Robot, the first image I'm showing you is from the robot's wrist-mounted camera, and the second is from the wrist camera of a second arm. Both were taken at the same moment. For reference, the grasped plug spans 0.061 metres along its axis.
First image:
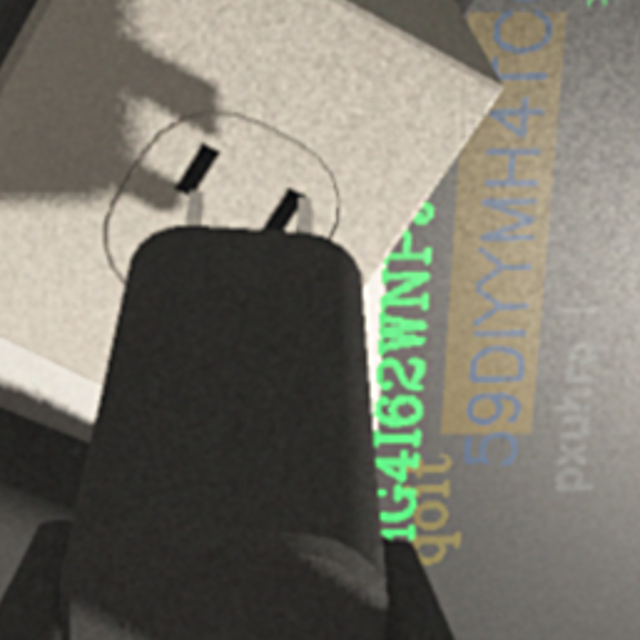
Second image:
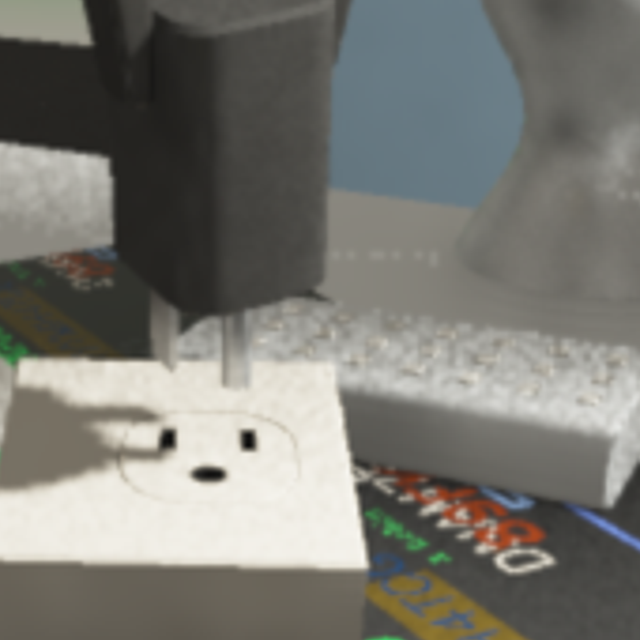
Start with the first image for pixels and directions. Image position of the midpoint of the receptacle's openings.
(220, 223)
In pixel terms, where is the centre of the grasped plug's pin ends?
(247, 253)
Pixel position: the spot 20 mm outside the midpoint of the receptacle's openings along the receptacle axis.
(222, 306)
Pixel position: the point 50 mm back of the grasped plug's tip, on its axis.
(225, 580)
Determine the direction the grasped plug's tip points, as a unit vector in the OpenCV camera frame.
[0.08, -0.39, 0.92]
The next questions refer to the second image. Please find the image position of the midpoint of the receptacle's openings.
(208, 455)
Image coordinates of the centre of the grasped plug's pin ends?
(217, 368)
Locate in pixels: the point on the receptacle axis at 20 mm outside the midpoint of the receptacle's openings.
(211, 339)
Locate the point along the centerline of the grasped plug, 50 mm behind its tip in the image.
(215, 59)
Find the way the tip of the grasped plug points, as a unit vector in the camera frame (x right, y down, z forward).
[0.08, 0.84, 0.53]
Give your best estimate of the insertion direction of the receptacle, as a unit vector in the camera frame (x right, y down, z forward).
[0.04, 0.88, 0.47]
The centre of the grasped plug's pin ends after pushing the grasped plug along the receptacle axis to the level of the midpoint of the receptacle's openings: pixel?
(215, 442)
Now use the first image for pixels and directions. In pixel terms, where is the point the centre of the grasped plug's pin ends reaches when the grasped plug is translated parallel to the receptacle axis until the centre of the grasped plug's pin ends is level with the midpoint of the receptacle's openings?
(244, 202)
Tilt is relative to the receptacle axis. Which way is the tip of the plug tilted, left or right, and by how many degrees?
Right, 4 degrees
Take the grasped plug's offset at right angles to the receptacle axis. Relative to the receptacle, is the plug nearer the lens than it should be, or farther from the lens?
Nearer
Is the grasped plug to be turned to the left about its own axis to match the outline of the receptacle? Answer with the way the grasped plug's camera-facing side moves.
No
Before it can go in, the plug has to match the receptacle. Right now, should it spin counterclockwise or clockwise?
clockwise
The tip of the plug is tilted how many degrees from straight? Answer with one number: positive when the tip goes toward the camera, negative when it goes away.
+3°
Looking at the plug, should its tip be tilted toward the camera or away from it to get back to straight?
away
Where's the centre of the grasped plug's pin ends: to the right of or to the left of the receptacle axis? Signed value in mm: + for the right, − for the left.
3.2
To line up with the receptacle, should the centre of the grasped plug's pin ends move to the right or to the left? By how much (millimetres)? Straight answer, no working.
Left, 3.2 mm
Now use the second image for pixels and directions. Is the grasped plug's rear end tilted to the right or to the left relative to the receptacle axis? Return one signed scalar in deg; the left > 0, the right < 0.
2
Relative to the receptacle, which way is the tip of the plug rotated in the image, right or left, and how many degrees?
Right, 2 degrees
